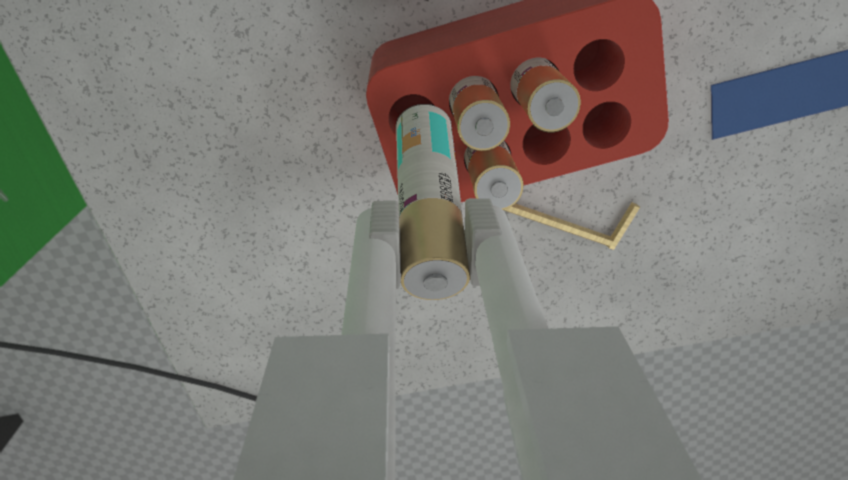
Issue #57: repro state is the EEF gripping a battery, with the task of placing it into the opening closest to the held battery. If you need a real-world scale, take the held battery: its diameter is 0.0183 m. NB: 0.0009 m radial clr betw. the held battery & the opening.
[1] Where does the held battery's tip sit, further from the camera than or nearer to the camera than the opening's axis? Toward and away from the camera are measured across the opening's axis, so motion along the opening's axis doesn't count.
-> Nearer

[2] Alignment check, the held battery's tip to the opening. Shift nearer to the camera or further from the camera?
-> Further

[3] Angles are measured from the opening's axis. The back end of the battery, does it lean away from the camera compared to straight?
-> Yes

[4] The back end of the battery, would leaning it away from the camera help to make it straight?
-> No

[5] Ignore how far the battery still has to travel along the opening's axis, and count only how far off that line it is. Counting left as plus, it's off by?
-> -3.4 mm

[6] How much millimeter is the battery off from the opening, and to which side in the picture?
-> 3.4 mm to the right
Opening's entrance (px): [413, 118]
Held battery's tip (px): [423, 127]
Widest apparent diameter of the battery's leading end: 54 px
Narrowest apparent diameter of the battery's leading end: 44 px
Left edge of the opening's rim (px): [388, 121]
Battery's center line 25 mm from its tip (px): [427, 177]
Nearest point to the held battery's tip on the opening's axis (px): [416, 152]
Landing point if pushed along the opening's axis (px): [419, 96]
